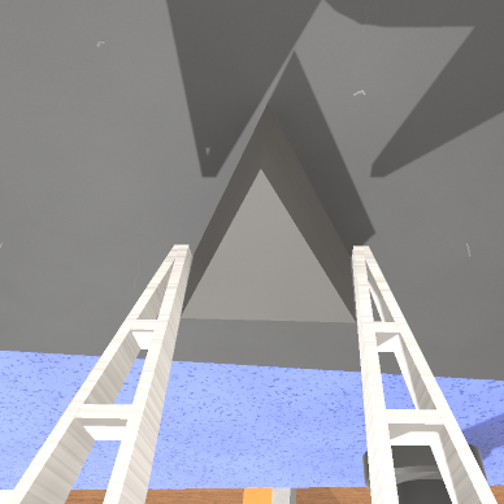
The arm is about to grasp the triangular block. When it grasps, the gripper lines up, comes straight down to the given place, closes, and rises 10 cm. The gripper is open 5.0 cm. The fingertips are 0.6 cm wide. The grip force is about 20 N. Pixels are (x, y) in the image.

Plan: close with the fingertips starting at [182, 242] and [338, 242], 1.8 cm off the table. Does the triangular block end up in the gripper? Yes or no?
Yes
